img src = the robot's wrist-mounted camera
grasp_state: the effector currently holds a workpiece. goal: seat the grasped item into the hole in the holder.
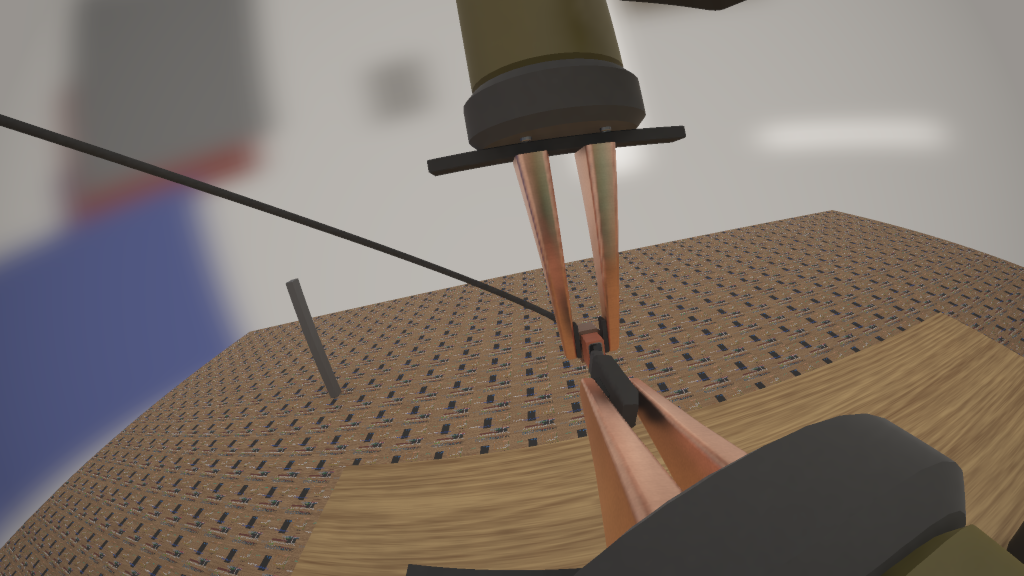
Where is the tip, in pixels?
[595, 361]
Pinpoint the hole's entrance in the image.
[596, 354]
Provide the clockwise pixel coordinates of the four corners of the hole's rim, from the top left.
[589, 344], [601, 342], [603, 364], [591, 366]
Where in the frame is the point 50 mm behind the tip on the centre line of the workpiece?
[627, 413]
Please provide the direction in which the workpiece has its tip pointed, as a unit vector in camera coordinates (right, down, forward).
[-0.03, -0.19, 0.98]
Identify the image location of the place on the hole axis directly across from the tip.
[597, 356]
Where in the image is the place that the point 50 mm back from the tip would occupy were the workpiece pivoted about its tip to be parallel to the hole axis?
[628, 411]
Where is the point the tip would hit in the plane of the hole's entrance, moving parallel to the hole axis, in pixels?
[593, 359]
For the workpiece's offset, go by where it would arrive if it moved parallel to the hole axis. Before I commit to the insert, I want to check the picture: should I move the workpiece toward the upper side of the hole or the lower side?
Move it toward the upper side in the picture.
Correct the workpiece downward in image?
No
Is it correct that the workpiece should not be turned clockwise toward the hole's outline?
Yes
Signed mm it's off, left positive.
1.2 mm
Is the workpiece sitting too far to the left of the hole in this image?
Yes
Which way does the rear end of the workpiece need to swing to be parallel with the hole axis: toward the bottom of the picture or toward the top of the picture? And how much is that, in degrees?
up, 1°
